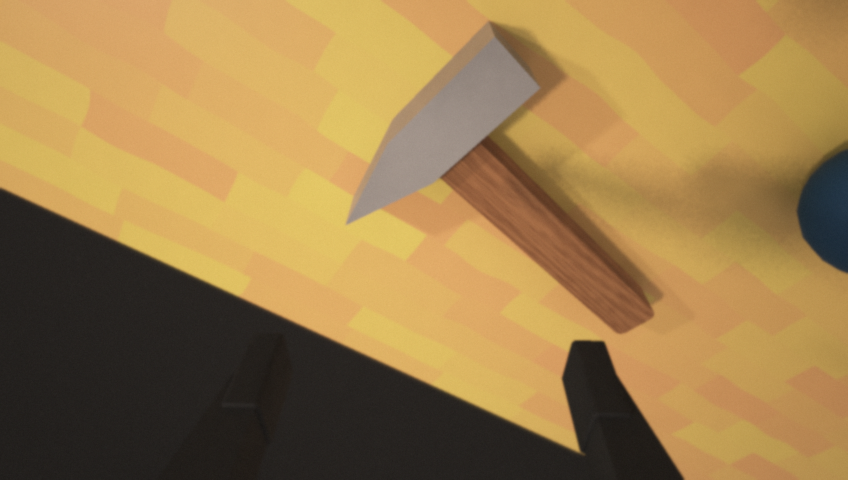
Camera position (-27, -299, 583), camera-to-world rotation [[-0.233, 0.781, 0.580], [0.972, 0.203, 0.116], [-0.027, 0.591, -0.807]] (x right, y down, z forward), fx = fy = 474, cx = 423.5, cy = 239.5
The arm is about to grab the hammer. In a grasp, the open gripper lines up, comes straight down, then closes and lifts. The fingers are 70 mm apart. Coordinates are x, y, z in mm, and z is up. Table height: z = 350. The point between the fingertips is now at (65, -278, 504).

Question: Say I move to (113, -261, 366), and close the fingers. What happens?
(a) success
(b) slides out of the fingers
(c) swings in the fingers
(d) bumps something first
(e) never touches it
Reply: d

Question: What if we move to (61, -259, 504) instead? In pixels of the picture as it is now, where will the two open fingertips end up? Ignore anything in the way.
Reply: (365, 356) and (643, 362)

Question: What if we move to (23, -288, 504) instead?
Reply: (255, 210) and (606, 216)
